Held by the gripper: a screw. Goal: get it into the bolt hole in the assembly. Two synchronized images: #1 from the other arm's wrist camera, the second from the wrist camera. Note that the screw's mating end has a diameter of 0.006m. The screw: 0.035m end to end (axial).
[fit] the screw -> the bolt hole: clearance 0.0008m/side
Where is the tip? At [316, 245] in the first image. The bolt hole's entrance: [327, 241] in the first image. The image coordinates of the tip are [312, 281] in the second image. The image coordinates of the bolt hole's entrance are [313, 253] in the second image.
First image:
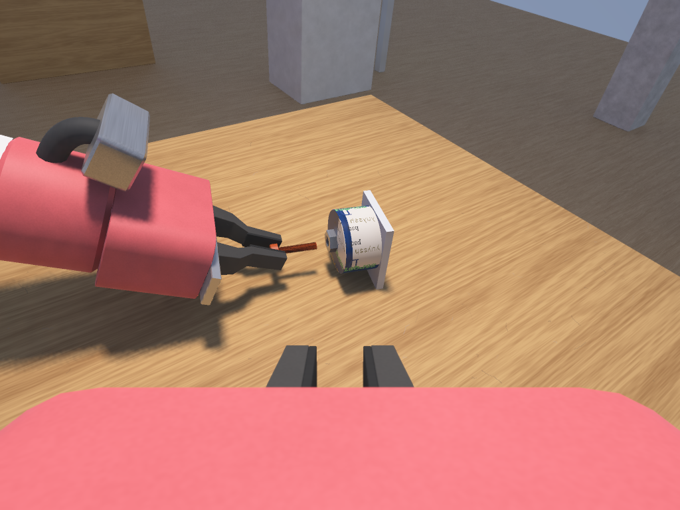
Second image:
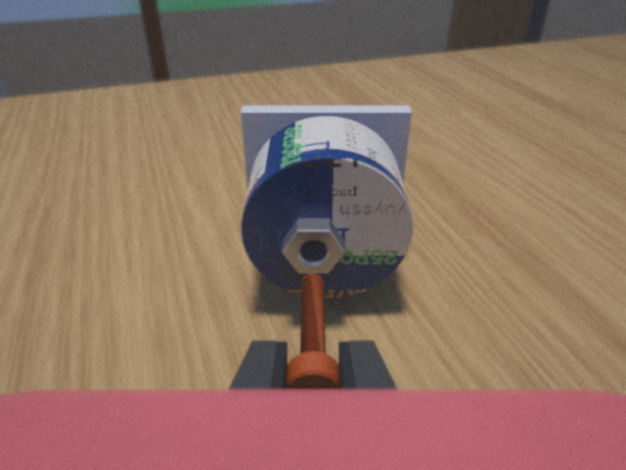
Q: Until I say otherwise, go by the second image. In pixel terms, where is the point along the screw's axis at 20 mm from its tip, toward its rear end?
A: [312, 337]
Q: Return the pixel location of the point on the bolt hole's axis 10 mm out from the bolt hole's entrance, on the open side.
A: [313, 276]
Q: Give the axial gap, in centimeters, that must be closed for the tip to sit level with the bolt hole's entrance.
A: 0.85 cm
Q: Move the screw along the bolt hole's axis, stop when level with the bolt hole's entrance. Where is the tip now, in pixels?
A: [312, 261]
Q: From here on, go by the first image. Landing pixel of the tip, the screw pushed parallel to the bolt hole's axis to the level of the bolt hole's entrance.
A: [327, 244]
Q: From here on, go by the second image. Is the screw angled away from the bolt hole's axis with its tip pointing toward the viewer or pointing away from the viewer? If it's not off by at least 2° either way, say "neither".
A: neither
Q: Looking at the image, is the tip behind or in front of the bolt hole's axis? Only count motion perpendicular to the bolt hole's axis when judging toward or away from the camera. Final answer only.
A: Behind
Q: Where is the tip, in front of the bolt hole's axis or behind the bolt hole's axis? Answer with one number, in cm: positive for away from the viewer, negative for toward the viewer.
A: +0.30
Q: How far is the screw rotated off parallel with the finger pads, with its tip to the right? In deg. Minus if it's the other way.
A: -0.1
